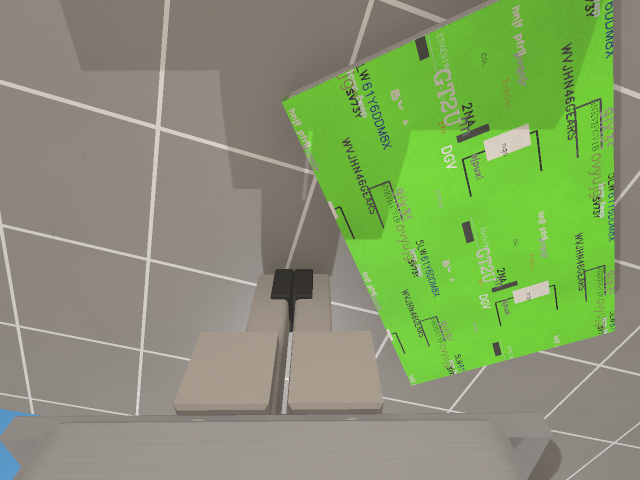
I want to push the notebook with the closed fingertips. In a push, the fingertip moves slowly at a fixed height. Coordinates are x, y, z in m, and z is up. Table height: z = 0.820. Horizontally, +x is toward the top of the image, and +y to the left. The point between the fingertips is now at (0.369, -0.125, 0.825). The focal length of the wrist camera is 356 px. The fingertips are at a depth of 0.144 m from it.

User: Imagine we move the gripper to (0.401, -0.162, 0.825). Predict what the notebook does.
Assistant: It slides, and turns clockwise by about 20° (seen from above).

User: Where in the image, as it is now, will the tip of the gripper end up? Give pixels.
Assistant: (394, 215)

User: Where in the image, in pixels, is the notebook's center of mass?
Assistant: (473, 229)

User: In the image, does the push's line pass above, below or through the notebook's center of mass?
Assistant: Above it

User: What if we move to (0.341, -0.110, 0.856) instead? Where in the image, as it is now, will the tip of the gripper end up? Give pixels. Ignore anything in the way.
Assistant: (251, 398)

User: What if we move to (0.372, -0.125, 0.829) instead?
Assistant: (294, 286)

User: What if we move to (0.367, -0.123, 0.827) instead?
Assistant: (289, 293)

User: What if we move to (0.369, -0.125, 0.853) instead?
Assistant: (290, 338)
